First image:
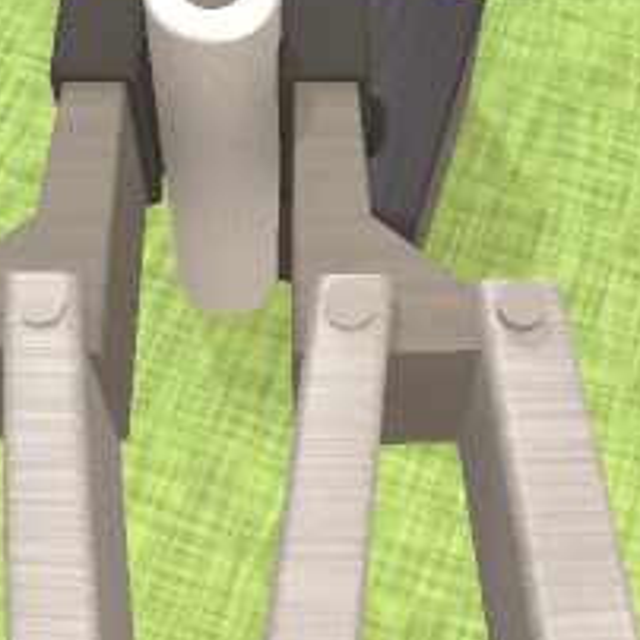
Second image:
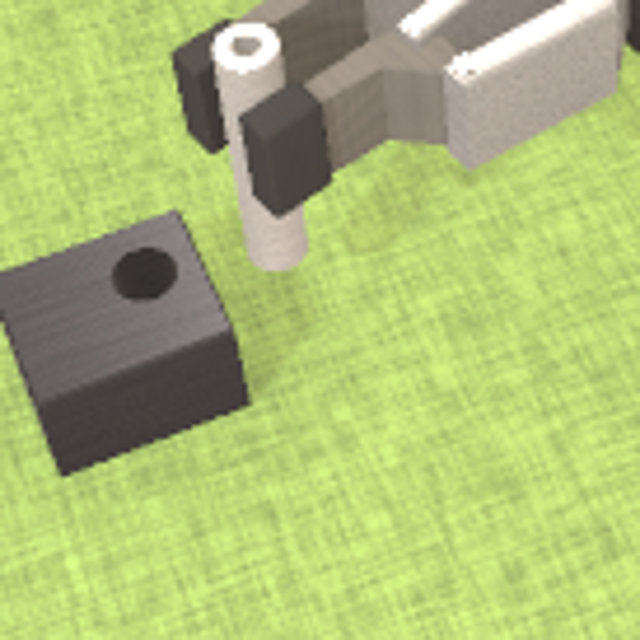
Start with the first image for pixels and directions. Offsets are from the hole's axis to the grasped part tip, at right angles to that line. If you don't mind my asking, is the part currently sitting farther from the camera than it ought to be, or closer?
closer

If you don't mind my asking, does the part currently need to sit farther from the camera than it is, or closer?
farther

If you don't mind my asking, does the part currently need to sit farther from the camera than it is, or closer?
farther

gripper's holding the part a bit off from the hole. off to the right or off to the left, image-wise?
to the left

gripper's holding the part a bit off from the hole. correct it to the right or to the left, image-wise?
to the right
